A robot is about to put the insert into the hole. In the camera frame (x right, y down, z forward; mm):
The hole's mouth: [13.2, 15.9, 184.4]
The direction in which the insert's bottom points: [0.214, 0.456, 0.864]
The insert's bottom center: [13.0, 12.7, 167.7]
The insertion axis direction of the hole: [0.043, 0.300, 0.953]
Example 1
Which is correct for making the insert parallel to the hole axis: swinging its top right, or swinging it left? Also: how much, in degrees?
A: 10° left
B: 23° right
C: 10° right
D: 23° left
C
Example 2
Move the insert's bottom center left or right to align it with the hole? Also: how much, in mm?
left, 0.5 mm
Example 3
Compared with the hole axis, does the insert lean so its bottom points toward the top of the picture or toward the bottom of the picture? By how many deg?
down, 10°
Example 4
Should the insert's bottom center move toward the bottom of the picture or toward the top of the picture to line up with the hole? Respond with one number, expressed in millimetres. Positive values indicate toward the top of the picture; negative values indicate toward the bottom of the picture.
2.0
